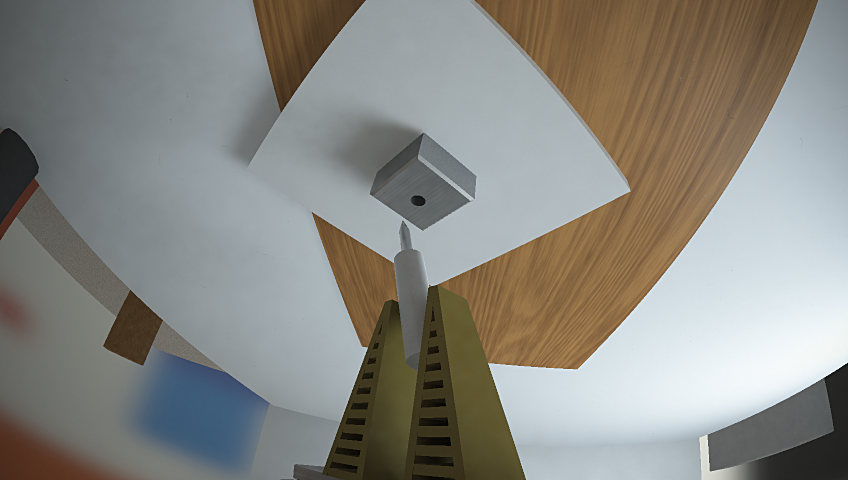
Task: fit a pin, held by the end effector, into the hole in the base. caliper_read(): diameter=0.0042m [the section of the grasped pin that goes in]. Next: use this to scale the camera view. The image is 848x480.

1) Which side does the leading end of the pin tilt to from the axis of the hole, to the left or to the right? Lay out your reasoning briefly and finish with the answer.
Leading end at (402, 221)
50 mm back along its center line: (418, 325)
If it were straight, that would be at (375, 336)
The difference has a component of 39.0 px to the right
At about 3.17 px/mm, that's 39.0 / 3.17 = 12.3 mm
Its back end leans asin(12.3 / 50) = 14° that way, so its leading end points to the left
So: left
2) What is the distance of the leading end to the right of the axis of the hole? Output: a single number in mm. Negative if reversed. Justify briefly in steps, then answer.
Leading end at (402, 221), hole at (418, 200)
Gap along the axis ≈ 12.8 mm
Pushed straight in, it lands at (408, 198)
Its miss has a component of 10.0 px to the left
Scale that way ≈ 2.37 px/mm
Offset = 10.0 / 2.37 = 4.2 mm
So: -4.2
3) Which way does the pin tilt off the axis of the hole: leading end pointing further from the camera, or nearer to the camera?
further
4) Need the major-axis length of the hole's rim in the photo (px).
15 px
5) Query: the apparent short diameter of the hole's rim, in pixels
11 px
